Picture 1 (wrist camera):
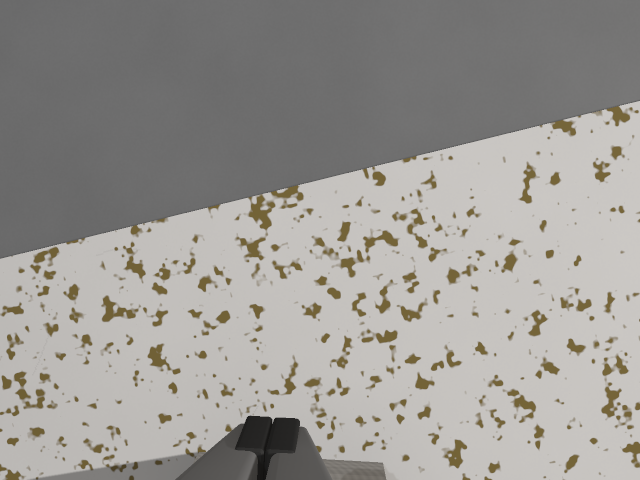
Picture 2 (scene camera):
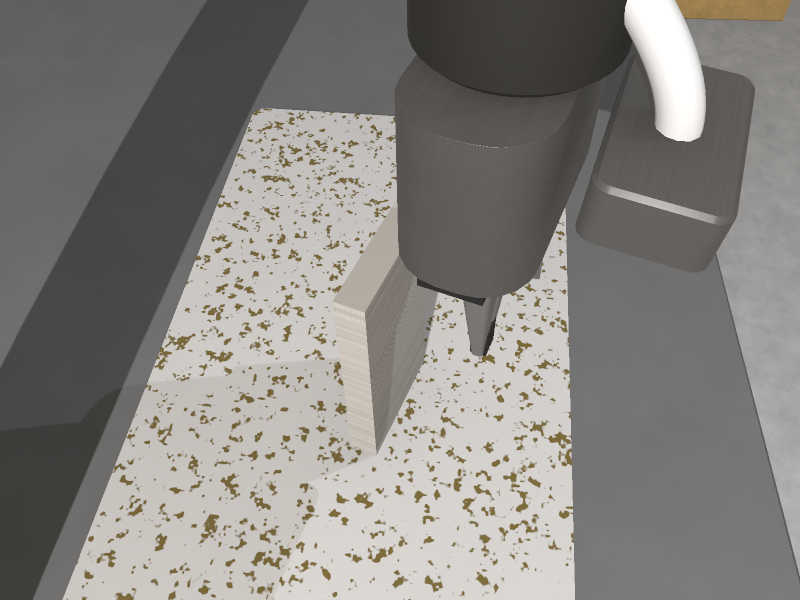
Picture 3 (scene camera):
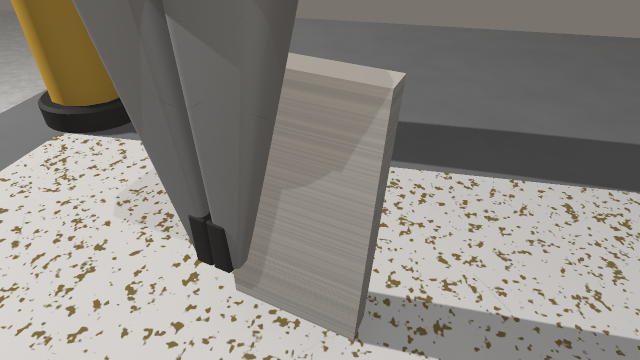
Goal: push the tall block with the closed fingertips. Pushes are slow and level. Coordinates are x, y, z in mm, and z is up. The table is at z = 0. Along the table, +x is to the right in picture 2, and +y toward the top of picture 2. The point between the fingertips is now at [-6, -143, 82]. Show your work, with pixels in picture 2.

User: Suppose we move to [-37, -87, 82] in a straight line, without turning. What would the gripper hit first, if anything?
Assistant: Path of the gripper's tip: [481, 344] to [413, 257]
Height above the table: 82 mm to 82 mm
After 46 mm, a finger hits the tall block at [409, 235].
Answer: The tall block
